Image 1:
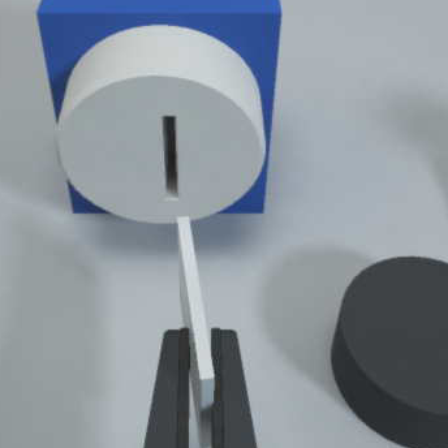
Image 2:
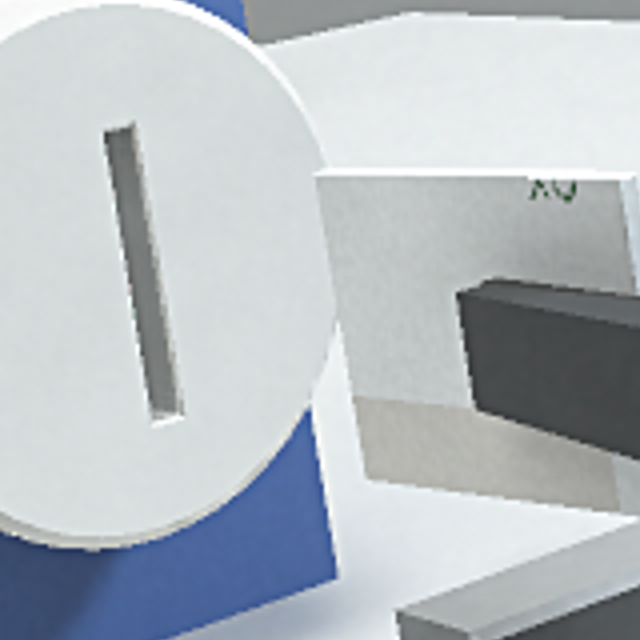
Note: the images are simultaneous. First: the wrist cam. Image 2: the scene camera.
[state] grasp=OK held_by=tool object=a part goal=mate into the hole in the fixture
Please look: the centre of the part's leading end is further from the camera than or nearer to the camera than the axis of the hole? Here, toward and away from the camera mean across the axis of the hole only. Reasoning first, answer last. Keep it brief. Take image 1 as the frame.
Image 1: leading end at (183, 258), hole at (170, 160)
Image 2: leading end at (348, 323), hole at (143, 274)
Let g be the gap along the axis, d the offset away from image 1's camera, and s the offset to the right in image 1
s ≈ 3.5 mm
In image 1 it looks 18.8 mm out along the axis: 0.69 g + 0.73 d - 0.01 s = 18.8
In image 2 it looks 1.3 mm across the axis (down is positive): 0.95 d - 0.32 s = 1.3
Solving: g = 24.6 mm, d = 2.5 mm
Answer: further
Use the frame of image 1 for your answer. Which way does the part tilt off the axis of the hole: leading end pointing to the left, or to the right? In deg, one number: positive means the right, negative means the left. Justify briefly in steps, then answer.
Leading end at (183, 258)
30 mm back along its center line: (205, 405)
If it were straight, that would be at (180, 407)
The difference has a component of 24.6 px to the right
At about 6.25 px/mm, that's 24.6 / 6.25 = 3.9 mm
Its back end leans asin(3.9 / 30) = 7° that way, so its leading end points to the left
Answer: -7
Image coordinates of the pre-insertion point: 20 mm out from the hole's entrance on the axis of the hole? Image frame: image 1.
(166, 229)
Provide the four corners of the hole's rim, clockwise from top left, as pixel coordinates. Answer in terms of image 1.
(162, 116), (174, 116), (177, 198), (166, 198)
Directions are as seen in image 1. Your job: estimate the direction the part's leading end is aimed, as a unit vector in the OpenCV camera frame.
[-0.13, -0.64, 0.76]
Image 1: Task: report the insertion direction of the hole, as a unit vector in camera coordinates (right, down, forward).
[0.00, -0.65, 0.76]
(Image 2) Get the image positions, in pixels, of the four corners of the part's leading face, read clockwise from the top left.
(312, 173), (332, 166), (384, 472), (364, 479)
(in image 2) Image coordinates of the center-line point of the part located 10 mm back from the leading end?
(437, 330)
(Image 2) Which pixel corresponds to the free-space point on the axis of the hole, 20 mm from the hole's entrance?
(272, 294)
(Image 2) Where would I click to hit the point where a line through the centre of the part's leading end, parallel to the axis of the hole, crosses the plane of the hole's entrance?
(184, 297)
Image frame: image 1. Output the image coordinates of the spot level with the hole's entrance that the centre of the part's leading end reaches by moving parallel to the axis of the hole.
(185, 169)
